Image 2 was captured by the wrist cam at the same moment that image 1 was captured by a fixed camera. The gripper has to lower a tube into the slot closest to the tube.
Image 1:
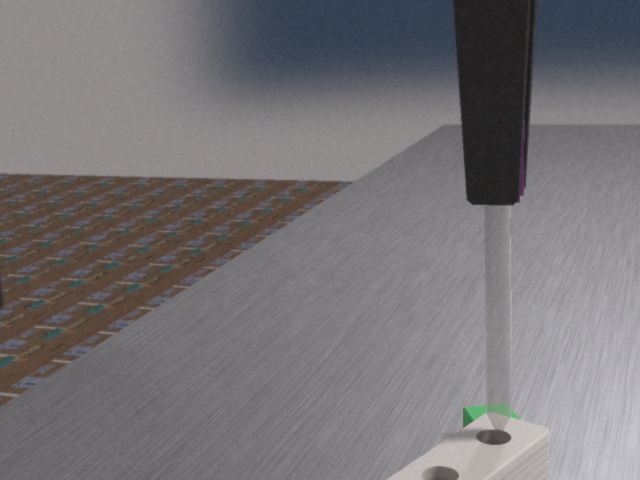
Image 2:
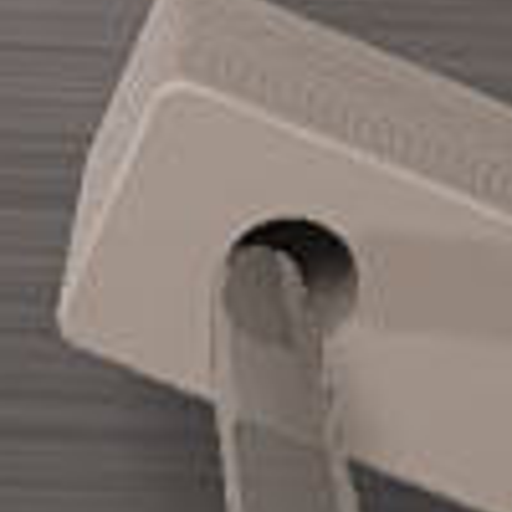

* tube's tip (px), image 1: (499, 432)
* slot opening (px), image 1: (493, 437)
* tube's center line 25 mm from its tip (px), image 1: (498, 364)
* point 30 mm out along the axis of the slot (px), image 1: (493, 353)
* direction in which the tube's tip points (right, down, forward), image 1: [0.06, 0.96, 0.29]
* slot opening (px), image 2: (289, 283)
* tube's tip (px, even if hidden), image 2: (250, 268)
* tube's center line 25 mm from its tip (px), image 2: (267, 367)
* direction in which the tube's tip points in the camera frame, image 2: [-0.07, -0.20, 0.98]
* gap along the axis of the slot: 0.2 mm
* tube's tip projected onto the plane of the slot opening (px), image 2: (250, 267)
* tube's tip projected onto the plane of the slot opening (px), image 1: (499, 433)

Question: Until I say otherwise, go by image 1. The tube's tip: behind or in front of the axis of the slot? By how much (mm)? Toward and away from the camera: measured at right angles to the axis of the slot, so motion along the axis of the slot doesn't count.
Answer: 3.1 mm behind

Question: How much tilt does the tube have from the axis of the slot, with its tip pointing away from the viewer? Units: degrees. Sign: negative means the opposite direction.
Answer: 2

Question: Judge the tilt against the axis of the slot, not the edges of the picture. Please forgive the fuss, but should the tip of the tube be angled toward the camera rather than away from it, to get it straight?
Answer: Yes

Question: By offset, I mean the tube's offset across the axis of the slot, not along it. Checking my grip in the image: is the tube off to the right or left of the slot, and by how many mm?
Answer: Right, 1.8 mm

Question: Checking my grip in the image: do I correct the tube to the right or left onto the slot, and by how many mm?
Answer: Left, 1.8 mm
